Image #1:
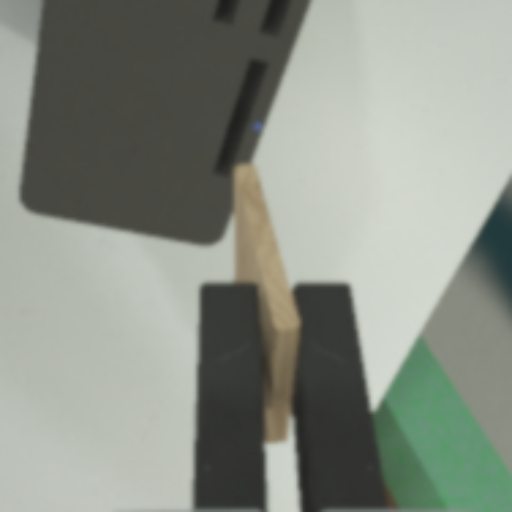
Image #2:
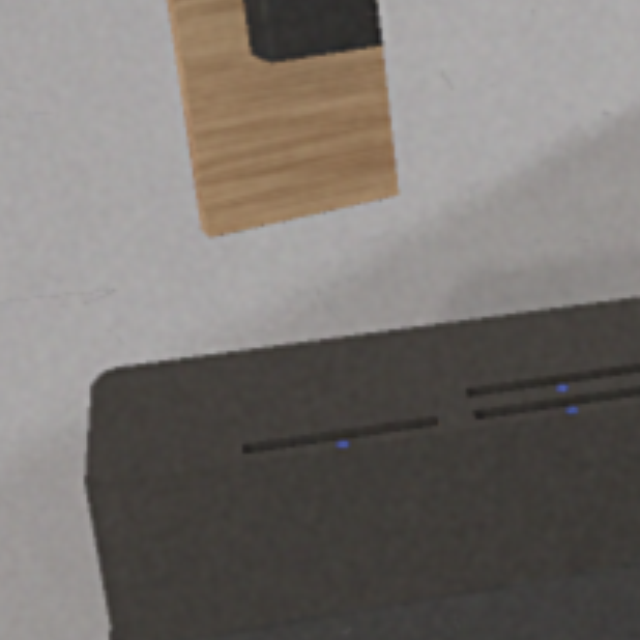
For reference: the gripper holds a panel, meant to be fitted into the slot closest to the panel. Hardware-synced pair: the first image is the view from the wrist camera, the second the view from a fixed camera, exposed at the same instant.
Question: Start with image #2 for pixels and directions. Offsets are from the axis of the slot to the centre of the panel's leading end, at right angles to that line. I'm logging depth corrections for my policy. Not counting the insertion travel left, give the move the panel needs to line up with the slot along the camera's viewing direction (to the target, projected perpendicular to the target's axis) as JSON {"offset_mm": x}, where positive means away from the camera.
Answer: {"offset_mm": -1.2}
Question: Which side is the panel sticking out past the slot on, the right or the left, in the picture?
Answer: left
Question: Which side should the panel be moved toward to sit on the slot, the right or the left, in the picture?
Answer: right
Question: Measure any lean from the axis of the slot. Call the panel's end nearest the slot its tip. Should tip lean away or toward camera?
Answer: toward
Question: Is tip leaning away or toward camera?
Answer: away
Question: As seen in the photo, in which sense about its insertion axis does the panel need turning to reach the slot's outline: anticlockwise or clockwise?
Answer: clockwise
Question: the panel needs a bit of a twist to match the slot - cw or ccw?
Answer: cw
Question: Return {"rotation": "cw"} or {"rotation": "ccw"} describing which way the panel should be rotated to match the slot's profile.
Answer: {"rotation": "cw"}
